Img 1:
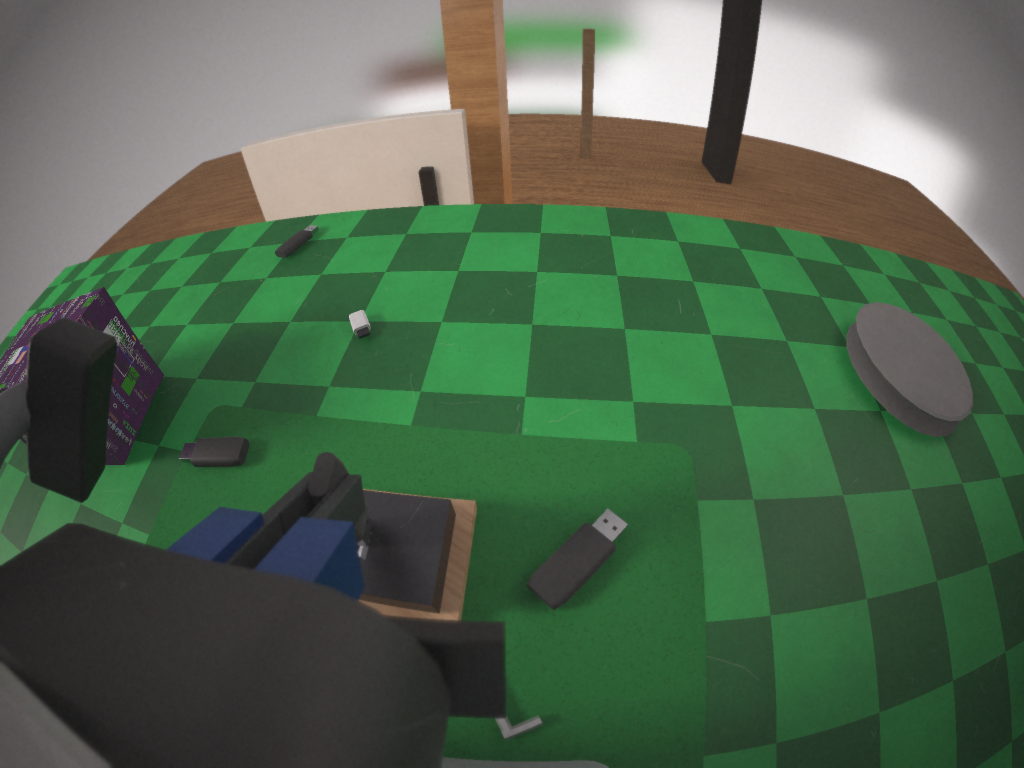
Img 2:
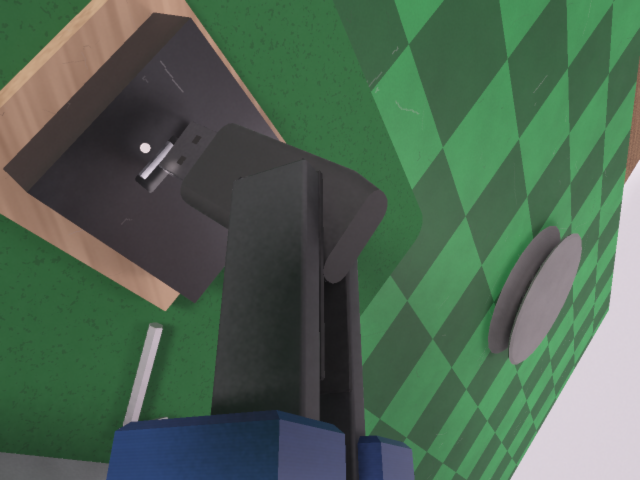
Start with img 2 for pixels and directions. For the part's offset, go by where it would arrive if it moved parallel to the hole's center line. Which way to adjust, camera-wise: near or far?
Near.

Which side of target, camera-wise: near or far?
Far.

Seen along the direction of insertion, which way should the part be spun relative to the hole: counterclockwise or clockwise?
It should be spun clockwise.

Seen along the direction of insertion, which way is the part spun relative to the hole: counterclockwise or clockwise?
It's spun counterclockwise.

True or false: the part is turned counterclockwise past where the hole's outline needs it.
True

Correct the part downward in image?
Yes

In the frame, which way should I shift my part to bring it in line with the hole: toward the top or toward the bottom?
bottom

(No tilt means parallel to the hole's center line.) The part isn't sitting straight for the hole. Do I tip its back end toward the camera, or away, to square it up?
Toward

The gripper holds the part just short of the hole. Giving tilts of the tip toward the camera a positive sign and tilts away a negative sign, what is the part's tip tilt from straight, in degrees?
+2°
